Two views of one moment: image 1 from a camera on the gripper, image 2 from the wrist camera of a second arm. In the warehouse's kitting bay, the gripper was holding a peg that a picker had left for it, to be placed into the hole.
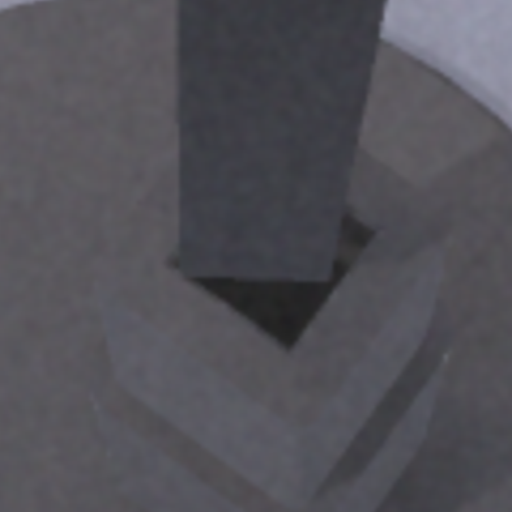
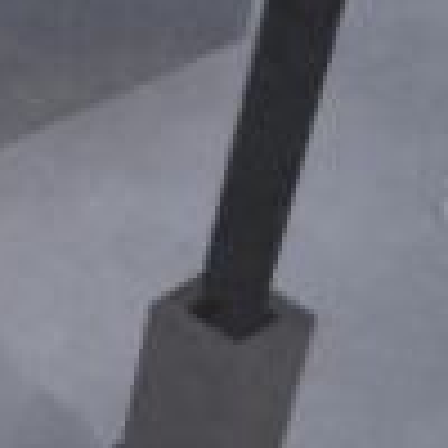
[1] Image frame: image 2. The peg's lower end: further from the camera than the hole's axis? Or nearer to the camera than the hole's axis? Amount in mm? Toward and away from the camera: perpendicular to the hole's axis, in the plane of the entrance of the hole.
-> 1.2 mm nearer
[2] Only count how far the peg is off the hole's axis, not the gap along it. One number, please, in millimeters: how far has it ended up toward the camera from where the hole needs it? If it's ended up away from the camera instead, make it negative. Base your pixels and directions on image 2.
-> +1.2 mm
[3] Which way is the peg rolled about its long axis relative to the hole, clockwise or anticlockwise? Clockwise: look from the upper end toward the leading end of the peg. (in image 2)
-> Anticlockwise
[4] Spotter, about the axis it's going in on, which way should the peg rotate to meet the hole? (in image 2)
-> Clockwise
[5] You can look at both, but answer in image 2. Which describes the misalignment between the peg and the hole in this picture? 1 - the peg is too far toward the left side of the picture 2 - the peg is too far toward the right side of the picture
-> 1
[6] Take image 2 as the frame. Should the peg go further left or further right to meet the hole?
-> right
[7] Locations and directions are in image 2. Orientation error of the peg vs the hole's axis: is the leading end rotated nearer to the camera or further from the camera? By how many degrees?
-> 1° nearer
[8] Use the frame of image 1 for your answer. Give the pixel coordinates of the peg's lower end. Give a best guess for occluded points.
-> (257,208)
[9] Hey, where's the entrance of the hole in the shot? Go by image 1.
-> (274,246)
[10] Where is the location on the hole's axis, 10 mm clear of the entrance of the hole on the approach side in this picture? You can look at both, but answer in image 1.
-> (275,201)
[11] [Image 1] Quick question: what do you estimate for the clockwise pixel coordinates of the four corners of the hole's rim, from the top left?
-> (258,148), (376,231), (290,348), (171,262)
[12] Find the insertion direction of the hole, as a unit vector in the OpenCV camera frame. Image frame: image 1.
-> [-0.02, 0.40, 0.92]
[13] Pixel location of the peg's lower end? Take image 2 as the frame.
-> (234,283)
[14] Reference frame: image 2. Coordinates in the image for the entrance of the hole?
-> (233,312)
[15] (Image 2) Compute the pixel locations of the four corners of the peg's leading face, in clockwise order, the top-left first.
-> (207,260), (265,271), (261,306), (202,294)
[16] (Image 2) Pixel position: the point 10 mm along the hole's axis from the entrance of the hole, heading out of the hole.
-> (246,253)
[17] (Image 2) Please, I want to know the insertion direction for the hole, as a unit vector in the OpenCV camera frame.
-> [-0.08, 0.72, 0.68]
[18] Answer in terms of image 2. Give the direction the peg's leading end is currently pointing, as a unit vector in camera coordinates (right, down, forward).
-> [-0.10, 0.74, 0.67]
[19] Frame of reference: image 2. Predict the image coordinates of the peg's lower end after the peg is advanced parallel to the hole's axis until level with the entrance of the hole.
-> (226,315)
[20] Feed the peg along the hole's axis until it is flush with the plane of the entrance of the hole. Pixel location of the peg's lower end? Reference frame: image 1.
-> (257,234)
